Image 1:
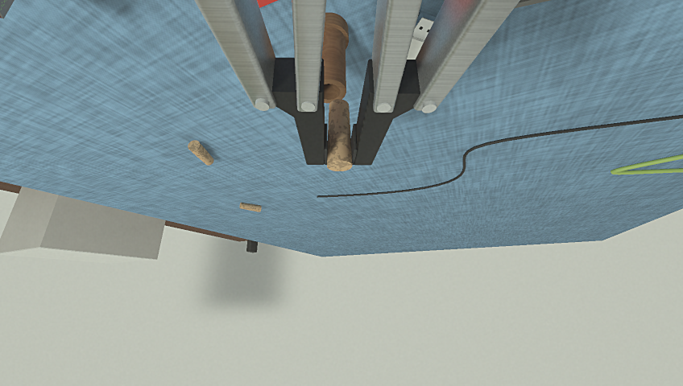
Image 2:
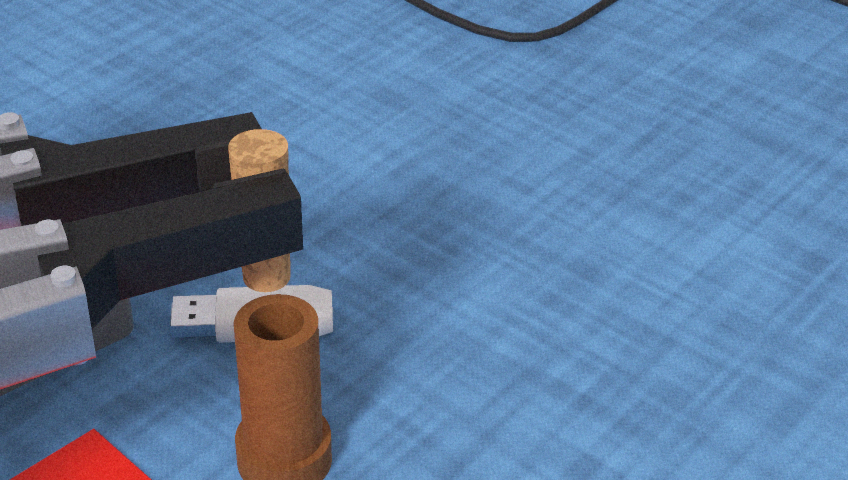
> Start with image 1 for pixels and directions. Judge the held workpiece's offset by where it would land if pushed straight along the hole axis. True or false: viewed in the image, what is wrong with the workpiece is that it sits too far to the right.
True
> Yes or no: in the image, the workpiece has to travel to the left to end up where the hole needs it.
Yes
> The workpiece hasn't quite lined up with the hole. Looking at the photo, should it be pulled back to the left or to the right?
It should be pulled back to the left.
